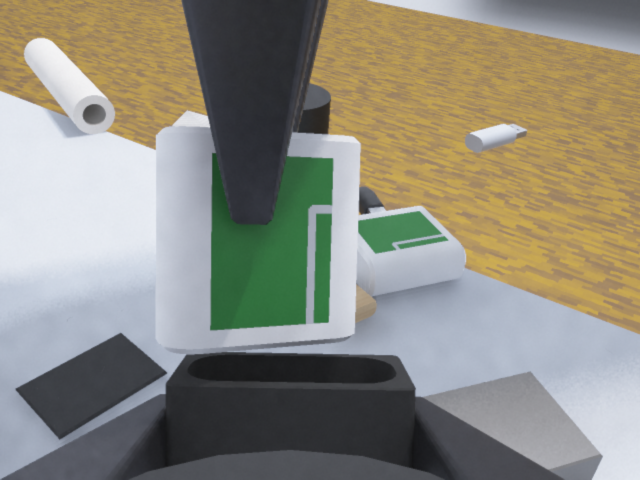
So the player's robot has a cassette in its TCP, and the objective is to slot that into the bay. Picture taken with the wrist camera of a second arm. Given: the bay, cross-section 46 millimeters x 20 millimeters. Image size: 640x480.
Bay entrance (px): (292, 368)
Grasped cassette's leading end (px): (258, 339)
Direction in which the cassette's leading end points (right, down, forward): [-0.03, 1.00, 0.09]
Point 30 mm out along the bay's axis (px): (295, 234)
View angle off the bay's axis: 73 deg
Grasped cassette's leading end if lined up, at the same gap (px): (293, 340)
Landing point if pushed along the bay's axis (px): (258, 367)
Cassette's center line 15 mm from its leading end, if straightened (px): (259, 272)

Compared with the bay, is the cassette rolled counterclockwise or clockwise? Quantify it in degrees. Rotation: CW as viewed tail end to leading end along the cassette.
22 deg counterclockwise

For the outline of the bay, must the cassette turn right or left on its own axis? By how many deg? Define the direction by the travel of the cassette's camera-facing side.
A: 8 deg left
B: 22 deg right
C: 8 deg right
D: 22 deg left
D

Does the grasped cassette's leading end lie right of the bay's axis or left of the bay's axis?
Left

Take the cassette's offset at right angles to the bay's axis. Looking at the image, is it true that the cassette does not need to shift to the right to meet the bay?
No

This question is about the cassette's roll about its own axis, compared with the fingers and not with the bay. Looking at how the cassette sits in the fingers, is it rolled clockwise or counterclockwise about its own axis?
Counterclockwise

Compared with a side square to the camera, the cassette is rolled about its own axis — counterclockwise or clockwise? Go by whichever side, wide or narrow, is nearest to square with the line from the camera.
Counterclockwise
